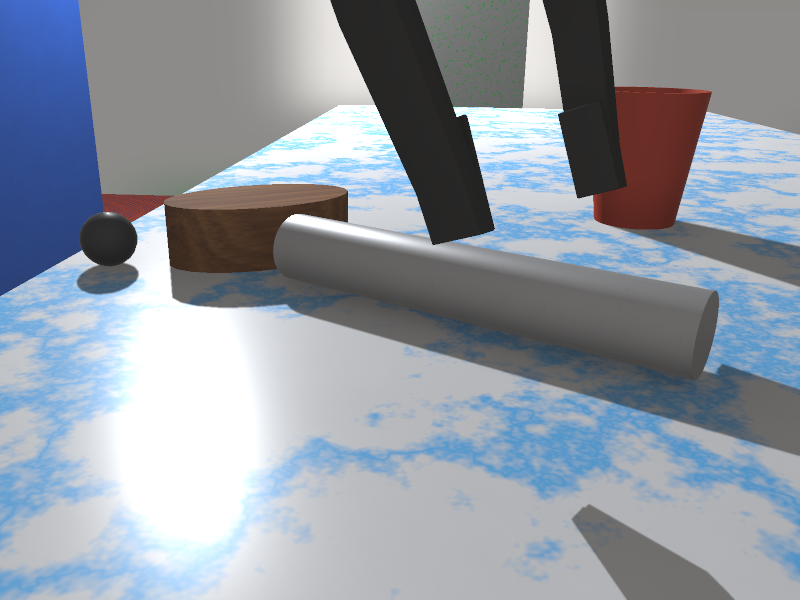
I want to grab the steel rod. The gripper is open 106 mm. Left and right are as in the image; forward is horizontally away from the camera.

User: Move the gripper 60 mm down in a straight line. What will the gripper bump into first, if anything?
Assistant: The table
